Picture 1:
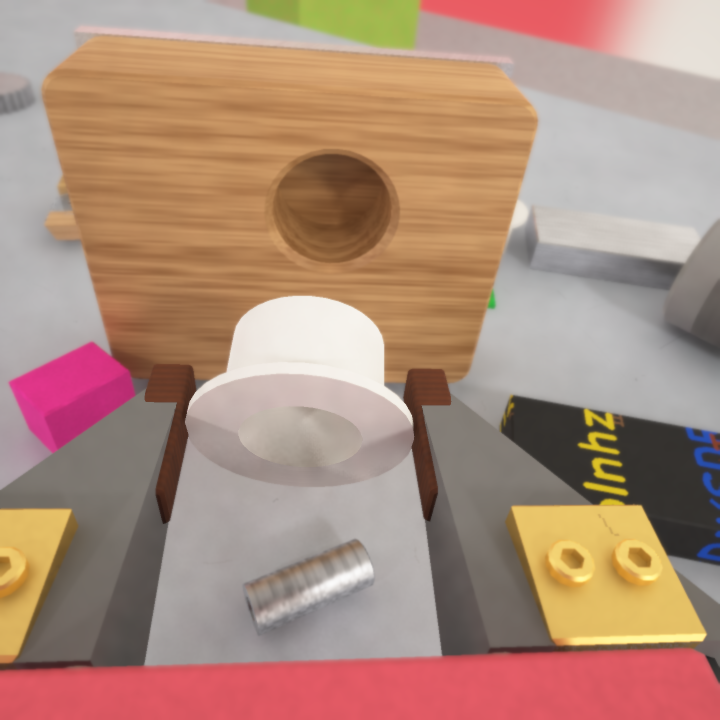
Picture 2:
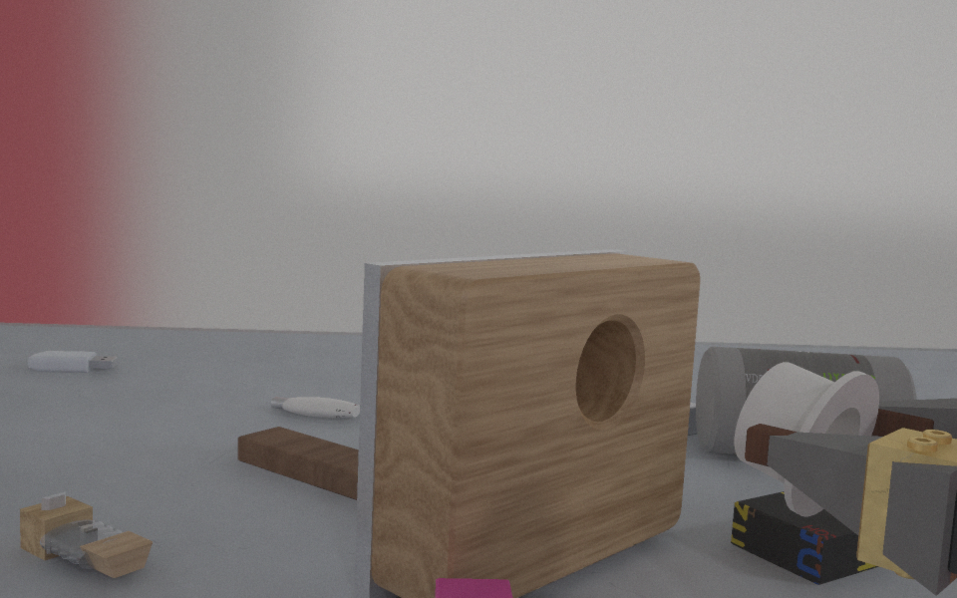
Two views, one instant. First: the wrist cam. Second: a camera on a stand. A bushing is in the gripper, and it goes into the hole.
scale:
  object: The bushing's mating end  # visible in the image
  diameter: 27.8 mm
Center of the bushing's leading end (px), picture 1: [309, 347]
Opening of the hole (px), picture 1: [332, 215]
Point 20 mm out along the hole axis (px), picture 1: [334, 257]
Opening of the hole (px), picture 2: [611, 372]
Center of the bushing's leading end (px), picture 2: [767, 412]
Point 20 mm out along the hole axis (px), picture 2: [670, 385]
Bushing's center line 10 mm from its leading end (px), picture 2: [802, 429]
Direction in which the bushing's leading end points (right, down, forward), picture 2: [-0.66, -0.34, 0.67]
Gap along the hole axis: 52 mm
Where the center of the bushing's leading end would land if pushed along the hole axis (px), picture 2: [600, 374]
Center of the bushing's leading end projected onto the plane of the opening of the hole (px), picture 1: [310, 214]

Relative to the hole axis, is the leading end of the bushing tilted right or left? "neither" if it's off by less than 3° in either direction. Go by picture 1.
Right

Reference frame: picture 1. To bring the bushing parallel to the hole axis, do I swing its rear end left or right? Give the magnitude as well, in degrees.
Right, 4°

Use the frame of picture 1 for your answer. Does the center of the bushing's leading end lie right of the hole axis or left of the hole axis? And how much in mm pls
Left, 6 mm

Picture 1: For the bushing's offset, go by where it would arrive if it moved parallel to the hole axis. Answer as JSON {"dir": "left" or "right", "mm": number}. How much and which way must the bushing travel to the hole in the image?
{"dir": "right", "mm": 6}

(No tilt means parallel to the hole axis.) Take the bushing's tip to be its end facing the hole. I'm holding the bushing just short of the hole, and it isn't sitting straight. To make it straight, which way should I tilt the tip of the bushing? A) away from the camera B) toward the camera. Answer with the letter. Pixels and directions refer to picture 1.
A

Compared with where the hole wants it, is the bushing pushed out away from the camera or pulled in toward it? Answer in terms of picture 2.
Pulled in

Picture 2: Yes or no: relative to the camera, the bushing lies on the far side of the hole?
No
